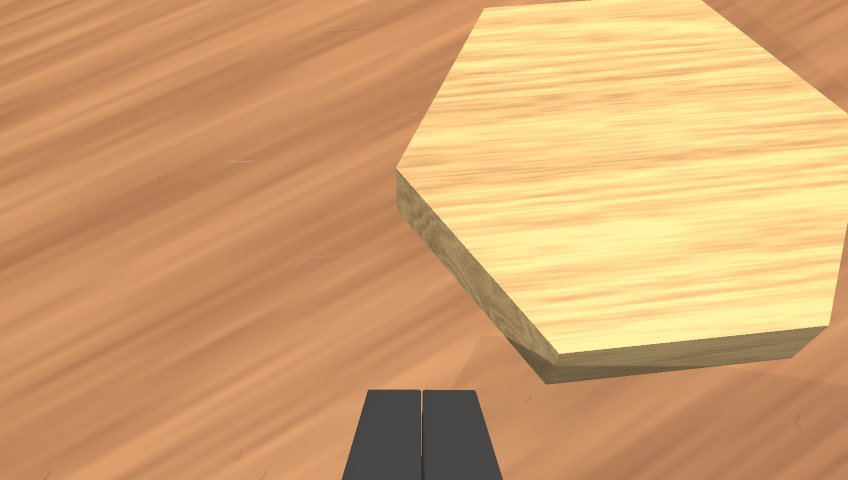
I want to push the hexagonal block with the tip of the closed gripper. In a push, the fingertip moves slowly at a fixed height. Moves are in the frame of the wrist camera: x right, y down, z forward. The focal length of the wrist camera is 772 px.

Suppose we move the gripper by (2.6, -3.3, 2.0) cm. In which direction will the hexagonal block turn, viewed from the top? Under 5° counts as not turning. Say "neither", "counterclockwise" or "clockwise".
neither
